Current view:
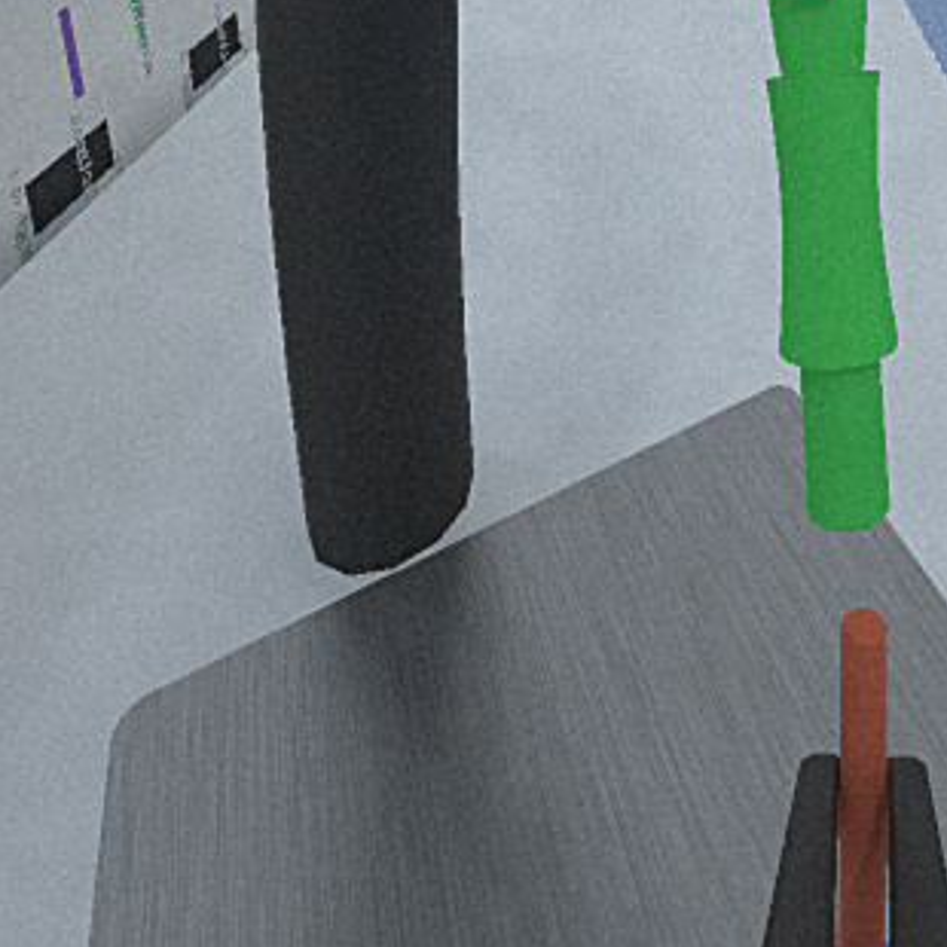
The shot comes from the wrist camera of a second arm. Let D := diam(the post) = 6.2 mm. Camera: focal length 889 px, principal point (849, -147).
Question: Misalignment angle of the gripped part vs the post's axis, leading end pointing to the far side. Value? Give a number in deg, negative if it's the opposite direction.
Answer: -4
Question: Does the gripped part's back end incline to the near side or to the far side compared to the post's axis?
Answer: Far side
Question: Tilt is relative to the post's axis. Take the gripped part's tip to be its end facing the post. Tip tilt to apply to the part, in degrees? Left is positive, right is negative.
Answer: +4°
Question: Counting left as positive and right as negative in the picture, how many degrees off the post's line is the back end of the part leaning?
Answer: 4°
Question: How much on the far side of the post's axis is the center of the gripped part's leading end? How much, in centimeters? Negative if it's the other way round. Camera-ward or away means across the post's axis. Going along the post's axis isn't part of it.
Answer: -0.3
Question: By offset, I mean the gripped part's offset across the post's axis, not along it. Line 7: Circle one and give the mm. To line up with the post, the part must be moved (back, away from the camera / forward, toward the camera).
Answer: Back, away from the camera, 3 mm
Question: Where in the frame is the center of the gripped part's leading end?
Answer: (848, 509)
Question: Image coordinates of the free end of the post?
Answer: (864, 622)
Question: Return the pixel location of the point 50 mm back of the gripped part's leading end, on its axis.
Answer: (824, 113)
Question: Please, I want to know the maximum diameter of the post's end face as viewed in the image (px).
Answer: 39 px
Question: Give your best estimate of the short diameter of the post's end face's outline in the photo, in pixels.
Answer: 29 px
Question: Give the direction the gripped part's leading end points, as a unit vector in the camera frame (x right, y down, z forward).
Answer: [0.07, 0.98, -0.18]
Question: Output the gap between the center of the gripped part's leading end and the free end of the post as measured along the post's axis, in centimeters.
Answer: 1.6 cm
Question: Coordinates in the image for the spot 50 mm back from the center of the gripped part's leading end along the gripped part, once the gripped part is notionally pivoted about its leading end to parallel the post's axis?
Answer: (852, 116)
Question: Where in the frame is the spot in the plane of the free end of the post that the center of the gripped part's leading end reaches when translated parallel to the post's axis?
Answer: (847, 640)
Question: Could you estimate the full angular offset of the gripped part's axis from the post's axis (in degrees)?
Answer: 6°
